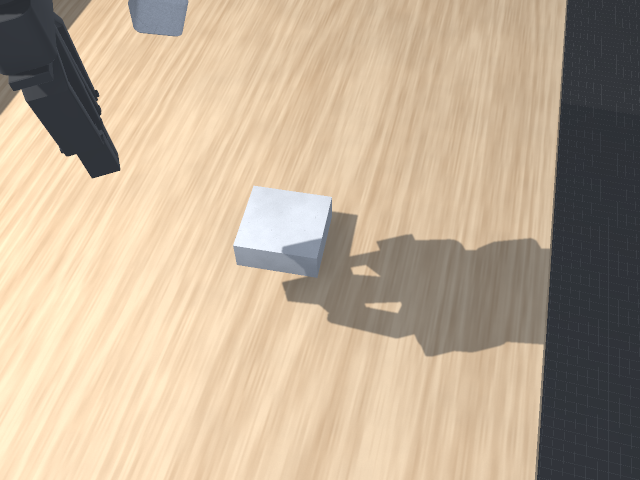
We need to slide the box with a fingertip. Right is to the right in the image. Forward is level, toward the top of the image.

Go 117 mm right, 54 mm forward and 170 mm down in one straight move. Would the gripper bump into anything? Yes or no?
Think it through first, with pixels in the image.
Path of the gripper's tip: [105, 165] to [291, 247]
Height above the table: 157 mm to -13 mm
After 159 mm, a finger hits the box at [243, 234].
Answer: Yes
